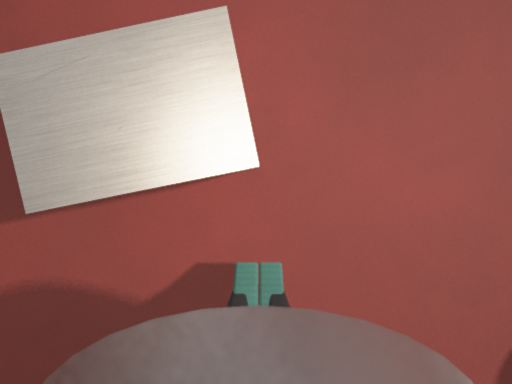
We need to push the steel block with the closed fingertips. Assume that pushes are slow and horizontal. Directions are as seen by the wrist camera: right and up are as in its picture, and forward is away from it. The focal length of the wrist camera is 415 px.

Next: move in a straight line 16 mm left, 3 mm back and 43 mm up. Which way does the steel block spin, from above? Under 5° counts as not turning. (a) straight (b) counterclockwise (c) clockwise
b
